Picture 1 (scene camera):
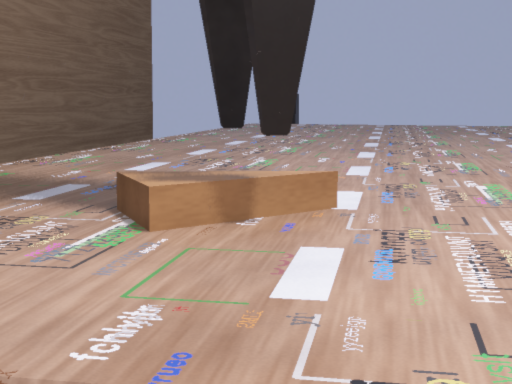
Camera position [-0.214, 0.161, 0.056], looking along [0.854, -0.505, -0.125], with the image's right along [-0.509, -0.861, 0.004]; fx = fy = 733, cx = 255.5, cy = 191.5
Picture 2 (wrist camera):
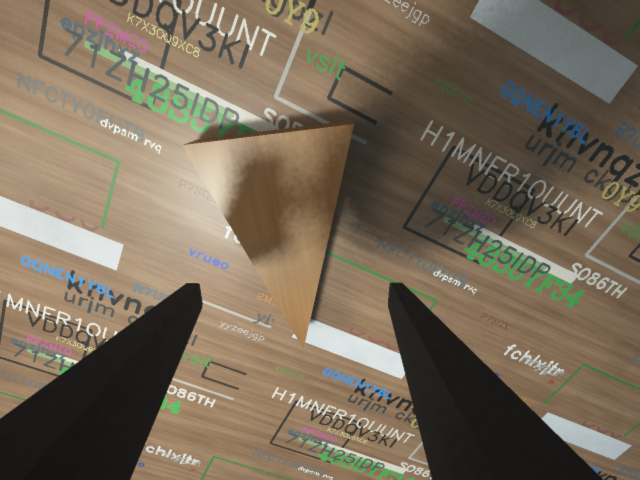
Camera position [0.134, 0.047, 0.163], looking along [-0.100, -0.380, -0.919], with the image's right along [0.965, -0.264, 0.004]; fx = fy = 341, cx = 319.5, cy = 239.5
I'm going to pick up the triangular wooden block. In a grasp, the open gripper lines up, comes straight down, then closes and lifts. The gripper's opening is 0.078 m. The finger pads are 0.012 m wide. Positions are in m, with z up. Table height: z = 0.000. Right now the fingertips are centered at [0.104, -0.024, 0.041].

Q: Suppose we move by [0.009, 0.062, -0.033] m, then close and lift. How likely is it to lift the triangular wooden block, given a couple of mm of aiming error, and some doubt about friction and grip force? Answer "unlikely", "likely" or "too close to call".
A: too close to call

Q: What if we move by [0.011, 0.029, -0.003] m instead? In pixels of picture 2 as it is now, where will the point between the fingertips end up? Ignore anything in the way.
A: [301, 220]

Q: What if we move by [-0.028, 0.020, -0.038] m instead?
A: [235, 232]
